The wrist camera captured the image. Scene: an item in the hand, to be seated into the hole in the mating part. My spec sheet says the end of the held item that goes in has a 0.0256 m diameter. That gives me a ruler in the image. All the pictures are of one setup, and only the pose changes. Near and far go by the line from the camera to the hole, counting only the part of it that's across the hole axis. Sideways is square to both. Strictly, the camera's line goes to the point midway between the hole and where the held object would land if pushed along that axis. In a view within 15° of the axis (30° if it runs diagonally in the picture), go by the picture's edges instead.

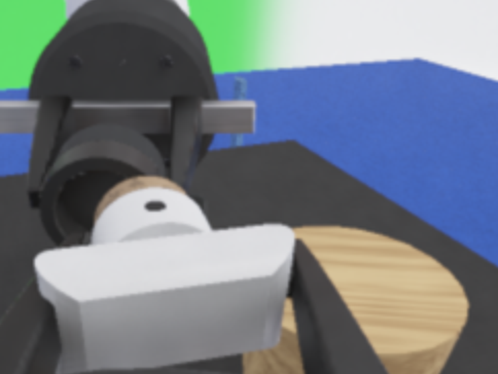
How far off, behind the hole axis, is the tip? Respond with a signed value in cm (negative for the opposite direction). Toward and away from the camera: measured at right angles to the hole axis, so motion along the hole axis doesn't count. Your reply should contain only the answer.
-0.6

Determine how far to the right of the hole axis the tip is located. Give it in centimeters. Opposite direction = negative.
+1.1

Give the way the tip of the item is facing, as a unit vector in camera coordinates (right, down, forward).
[-0.22, -0.54, 0.81]

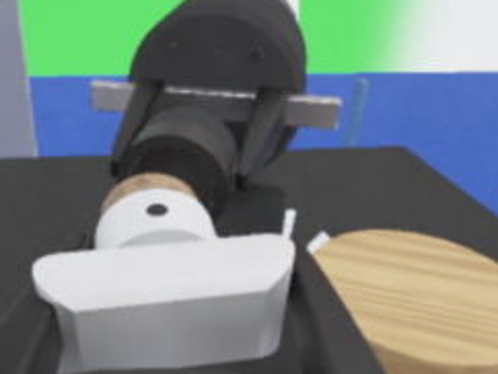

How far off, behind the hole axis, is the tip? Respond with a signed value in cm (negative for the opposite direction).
-0.5

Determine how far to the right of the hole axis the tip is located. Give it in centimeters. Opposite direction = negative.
-0.2

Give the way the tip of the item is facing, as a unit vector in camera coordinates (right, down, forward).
[-0.16, -0.61, 0.78]

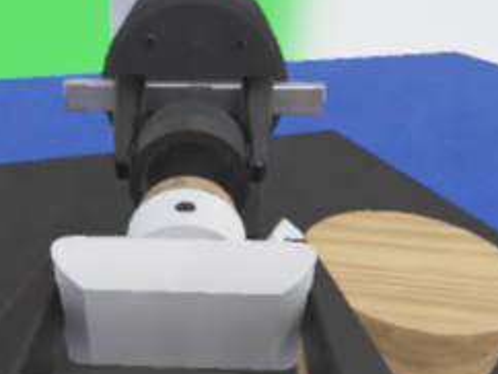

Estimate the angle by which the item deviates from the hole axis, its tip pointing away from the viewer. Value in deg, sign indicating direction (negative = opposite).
0

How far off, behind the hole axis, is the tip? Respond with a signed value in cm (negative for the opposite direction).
0.0

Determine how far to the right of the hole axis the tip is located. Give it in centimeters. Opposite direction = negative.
0.0

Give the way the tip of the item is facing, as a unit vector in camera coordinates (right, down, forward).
[0.04, -0.55, 0.83]

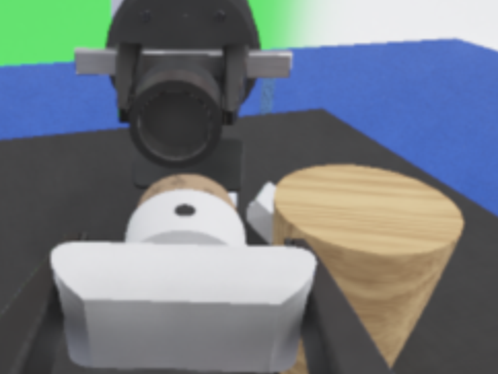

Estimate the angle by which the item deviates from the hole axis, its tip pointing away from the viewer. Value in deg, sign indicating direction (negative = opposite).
-3

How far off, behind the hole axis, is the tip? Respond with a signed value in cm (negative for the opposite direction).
-0.5

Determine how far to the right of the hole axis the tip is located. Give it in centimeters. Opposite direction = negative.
+0.6

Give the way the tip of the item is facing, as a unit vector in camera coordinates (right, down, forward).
[0.03, -0.61, 0.79]

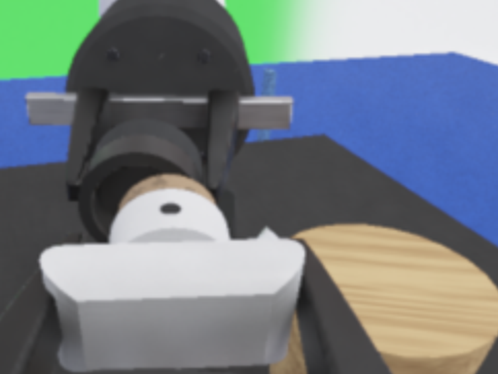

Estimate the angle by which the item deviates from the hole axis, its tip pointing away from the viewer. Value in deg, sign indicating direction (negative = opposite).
-2

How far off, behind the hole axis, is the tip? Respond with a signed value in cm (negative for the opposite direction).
-0.5

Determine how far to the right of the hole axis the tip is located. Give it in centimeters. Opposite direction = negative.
+0.8

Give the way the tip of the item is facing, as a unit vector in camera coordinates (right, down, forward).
[-0.06, -0.59, 0.81]

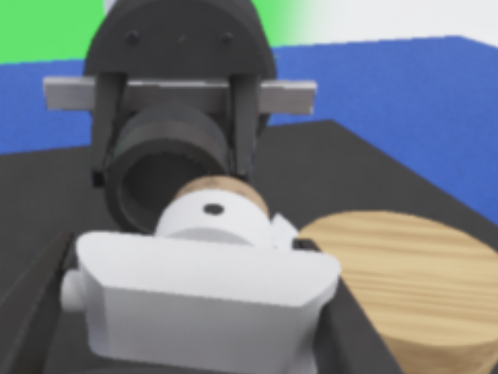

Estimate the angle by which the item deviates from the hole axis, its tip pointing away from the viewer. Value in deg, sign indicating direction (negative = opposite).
0

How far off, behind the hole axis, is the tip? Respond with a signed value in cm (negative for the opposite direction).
0.0

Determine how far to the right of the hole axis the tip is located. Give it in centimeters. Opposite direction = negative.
+1.4

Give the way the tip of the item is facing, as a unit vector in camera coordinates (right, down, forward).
[0.16, -0.57, 0.80]
